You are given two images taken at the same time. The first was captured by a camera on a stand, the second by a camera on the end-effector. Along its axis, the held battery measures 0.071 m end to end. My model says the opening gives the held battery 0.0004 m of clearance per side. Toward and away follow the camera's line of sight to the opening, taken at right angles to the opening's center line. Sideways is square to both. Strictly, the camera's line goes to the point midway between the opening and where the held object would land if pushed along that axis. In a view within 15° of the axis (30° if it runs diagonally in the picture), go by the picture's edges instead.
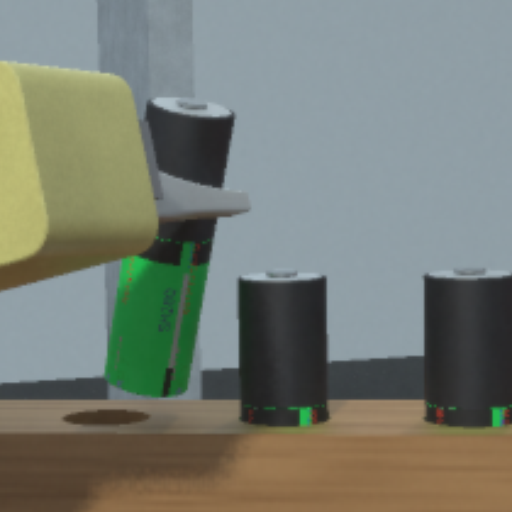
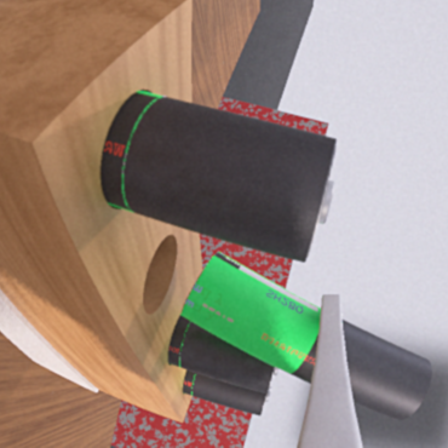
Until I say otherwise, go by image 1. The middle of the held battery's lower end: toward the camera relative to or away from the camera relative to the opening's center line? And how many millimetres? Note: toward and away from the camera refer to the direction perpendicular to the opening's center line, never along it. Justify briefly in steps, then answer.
Image 1: tip at (145, 382), opening at (106, 417)
Image 2: tip at (199, 282), opening at (161, 274)
Let g be the gap along the axis, d the offset away from image 1's camera, and s the offset to the right in image 1
s ≈ 10.0 mm
In image 1 it looks 8.5 mm out along the axis: 0.98 g + 0.18 d = 8.5
In image 2 it looks -1.2 mm across the axis (down is positive): -0.96 d + 0.29 s = -1.2
Solving: g = 7.9 mm, d = 4.3 mm
Final answer: Away, 4.3 mm
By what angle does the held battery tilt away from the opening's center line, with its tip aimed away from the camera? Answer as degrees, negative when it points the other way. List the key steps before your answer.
If it were straight, the held battery would be seen about 81° from end-on
It's seen about 70° from end-on
Its rear end leans 81 - 70 = 11° toward the camera, so its tip points away from the camera
Final answer: 11
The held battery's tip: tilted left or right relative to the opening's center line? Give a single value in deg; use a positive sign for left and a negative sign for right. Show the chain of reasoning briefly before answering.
Tip at (145, 382)
50 mm back along its center line: (177, 188)
If it were straight, that would be at (139, 180)
The difference has a component of 36.8 px right
At about 4.15 px/mm, that's 36.8 / 4.15 = 8.9 mm
Its rear end leans asin(8.9 / 50) = 10° that way, so its tip points left
Final answer: 10
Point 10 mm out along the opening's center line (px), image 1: (104, 377)
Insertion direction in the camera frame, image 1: [0.04, 0.99, 0.11]
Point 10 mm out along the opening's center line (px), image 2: (197, 286)
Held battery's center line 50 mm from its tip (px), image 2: (354, 364)
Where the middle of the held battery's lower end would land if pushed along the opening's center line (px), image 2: (173, 274)
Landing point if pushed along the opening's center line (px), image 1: (146, 413)
